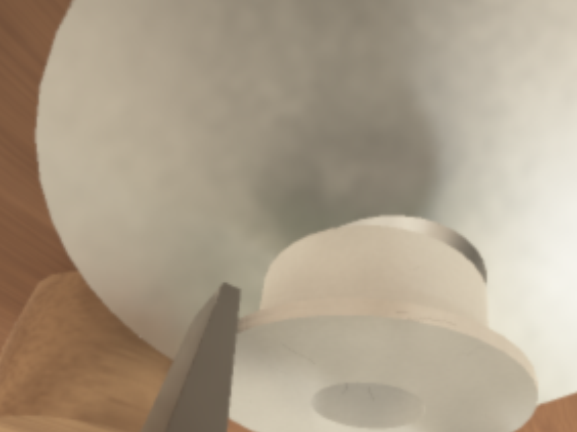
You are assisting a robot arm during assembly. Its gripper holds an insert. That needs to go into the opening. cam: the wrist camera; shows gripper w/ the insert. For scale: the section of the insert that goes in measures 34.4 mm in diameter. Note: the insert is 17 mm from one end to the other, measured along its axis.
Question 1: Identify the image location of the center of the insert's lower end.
(375,307)
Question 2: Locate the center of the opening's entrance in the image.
(392,288)
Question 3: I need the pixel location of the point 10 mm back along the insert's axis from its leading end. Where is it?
(371,363)
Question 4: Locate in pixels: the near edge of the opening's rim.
(394,216)
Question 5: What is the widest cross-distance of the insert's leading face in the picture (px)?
223
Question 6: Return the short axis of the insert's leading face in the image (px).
133
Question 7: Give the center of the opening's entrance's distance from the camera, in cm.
9.5 cm
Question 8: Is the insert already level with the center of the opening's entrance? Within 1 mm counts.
No
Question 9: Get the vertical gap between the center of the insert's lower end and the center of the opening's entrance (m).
0.0126
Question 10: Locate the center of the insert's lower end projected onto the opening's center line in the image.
(392,345)
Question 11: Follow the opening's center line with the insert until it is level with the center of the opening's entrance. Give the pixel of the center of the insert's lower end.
(376,245)
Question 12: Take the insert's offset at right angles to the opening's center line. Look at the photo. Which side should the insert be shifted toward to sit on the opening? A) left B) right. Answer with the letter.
B
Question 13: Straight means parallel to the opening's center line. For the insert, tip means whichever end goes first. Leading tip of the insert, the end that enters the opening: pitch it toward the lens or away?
Away
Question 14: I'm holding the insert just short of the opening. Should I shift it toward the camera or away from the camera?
I should shift it away from the camera.
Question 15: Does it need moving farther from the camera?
Yes.
